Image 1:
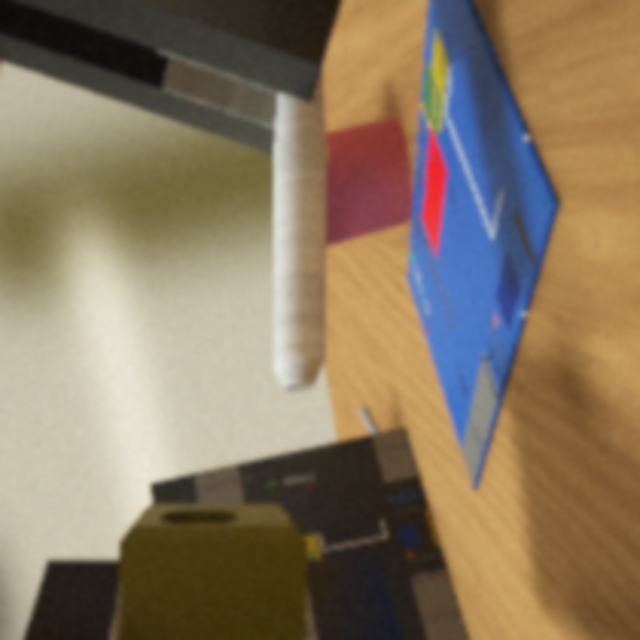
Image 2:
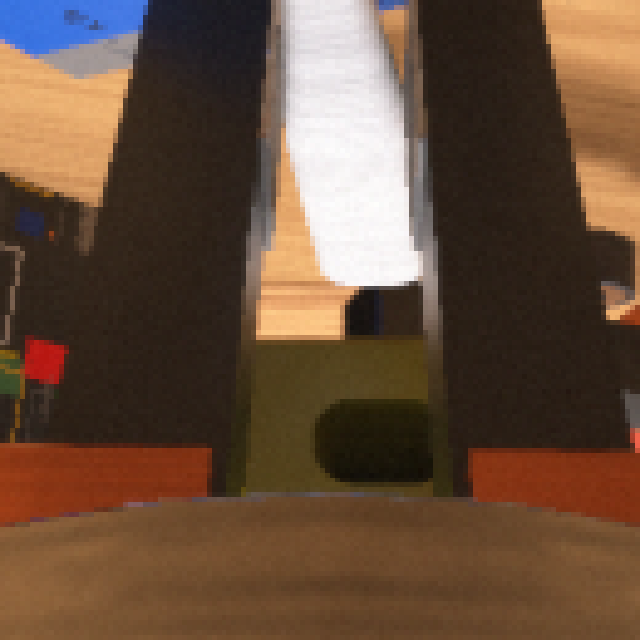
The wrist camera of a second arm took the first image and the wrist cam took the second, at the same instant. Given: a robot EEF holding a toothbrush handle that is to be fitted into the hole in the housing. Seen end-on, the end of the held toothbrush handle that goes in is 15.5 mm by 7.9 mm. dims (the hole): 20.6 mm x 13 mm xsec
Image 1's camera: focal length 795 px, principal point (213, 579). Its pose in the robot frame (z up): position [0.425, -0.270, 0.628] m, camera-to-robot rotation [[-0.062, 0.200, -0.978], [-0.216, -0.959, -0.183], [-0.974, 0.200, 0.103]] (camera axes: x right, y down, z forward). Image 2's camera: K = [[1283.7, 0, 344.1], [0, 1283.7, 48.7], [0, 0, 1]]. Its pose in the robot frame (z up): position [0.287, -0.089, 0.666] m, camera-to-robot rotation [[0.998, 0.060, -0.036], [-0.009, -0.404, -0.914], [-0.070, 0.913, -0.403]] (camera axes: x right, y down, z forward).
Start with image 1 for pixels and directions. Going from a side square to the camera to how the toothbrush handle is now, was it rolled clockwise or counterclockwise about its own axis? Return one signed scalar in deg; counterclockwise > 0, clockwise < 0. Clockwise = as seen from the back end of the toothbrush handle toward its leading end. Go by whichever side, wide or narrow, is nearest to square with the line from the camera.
6.1

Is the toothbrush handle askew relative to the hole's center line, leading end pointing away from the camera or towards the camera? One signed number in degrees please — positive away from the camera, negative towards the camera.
-6.3

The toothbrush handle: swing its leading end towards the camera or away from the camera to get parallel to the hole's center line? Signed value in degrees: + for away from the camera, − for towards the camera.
6.3

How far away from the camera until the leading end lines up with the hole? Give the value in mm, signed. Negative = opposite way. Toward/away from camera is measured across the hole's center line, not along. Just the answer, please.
-2.0

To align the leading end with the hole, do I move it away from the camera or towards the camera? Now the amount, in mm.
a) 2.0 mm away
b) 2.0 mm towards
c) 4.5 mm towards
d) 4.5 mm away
b

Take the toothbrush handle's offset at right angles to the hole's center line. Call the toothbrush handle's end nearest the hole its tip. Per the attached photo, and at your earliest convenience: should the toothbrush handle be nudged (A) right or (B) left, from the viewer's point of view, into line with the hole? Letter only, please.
B

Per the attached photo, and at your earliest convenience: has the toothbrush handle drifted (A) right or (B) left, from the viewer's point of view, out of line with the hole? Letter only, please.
A

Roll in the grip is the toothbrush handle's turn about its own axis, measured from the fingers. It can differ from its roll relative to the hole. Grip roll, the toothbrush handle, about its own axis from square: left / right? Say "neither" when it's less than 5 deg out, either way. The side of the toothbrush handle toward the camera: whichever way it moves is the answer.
neither
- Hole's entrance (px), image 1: (199, 516)
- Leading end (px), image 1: (298, 387)
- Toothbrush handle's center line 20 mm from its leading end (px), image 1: (299, 264)
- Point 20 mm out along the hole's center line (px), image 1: (199, 397)
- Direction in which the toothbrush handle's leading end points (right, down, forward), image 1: [0.01, 1.00, 0.09]
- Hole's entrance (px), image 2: (381, 440)
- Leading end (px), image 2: (376, 270)
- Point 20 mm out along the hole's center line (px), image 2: (386, 389)
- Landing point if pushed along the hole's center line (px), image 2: (372, 333)
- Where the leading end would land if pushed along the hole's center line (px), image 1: (296, 515)

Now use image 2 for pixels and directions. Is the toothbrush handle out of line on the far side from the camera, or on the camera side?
On the far side from the camera, 16.6 mm.

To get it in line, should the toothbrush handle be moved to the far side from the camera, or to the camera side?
To the camera side, 16.6 mm.

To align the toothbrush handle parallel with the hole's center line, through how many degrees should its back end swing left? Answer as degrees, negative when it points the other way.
-6.3

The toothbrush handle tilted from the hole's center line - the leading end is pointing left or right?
Right
